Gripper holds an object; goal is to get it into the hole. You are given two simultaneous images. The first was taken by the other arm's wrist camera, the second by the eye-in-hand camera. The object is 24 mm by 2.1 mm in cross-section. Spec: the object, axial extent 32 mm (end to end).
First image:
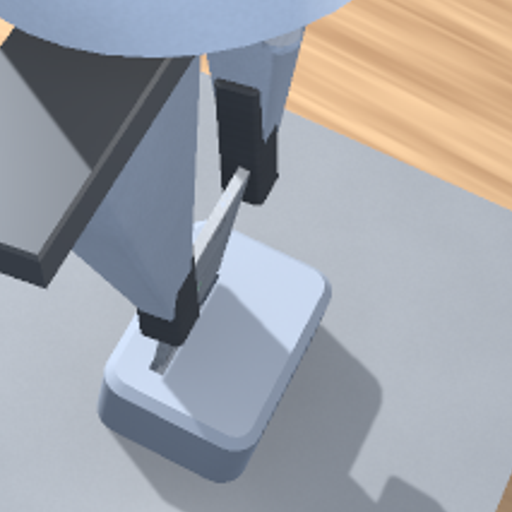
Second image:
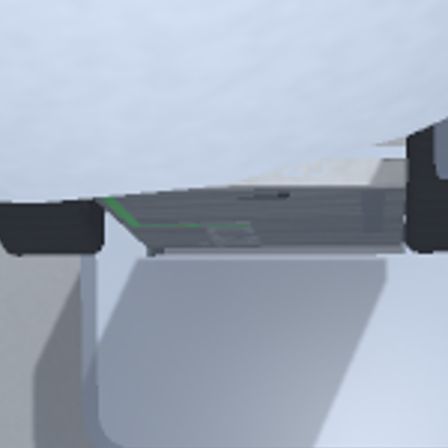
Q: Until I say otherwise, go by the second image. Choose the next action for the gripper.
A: It's lined up and straight, so push it straight in.
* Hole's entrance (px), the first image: (184, 321)
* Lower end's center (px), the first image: (186, 315)
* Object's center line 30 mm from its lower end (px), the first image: (212, 226)
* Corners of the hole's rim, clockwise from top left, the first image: (206, 268), (220, 275), (162, 376), (148, 368)
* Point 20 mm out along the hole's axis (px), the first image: (201, 264)
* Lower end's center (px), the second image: (273, 235)
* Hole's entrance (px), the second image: (275, 239)
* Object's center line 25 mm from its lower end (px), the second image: (252, 190)
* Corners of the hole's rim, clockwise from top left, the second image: (146, 224), (405, 222), (404, 254), (146, 256)
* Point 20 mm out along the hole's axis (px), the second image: (260, 205)
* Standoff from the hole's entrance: 2.3 mm
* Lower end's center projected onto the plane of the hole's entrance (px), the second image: (274, 239)
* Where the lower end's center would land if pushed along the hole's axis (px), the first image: (184, 321)
